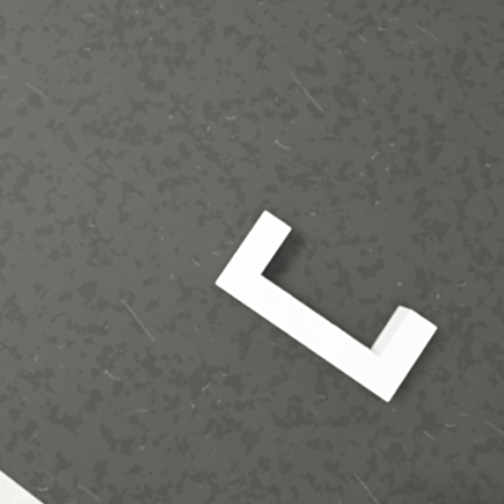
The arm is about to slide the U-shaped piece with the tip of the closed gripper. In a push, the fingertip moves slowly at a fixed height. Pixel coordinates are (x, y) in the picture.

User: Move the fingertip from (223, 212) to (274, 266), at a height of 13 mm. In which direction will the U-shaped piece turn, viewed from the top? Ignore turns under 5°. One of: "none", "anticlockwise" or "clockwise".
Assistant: none
